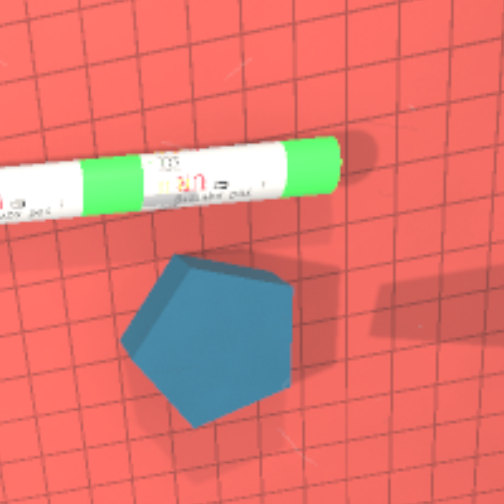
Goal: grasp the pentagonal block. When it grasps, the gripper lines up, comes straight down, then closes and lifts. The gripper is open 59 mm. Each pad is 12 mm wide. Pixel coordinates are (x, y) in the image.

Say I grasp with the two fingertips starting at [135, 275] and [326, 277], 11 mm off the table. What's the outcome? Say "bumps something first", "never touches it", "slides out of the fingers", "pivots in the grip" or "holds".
holds
